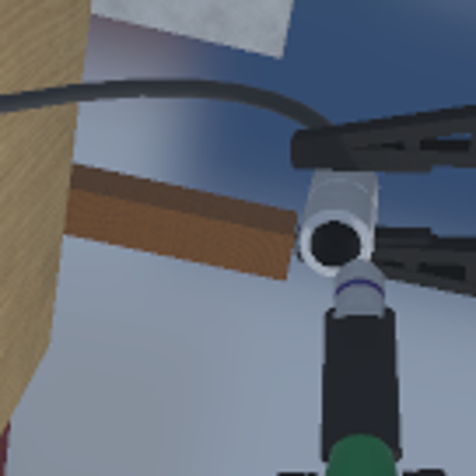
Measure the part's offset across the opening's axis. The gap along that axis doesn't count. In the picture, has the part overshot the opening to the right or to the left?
It has overshot to the right.
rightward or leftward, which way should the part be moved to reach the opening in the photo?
leftward
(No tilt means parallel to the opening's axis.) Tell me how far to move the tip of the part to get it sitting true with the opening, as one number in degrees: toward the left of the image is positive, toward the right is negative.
-5°
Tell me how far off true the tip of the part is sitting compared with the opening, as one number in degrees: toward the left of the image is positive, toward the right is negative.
5°
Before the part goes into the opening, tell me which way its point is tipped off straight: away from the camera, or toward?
Toward
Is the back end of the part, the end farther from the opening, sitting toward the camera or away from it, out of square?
Away from it
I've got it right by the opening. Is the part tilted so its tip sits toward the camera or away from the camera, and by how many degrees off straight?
Tip toward the camera, 7°
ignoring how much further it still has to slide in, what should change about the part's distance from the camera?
make it closer
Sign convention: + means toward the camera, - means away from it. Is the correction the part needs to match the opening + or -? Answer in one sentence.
The correction is +.
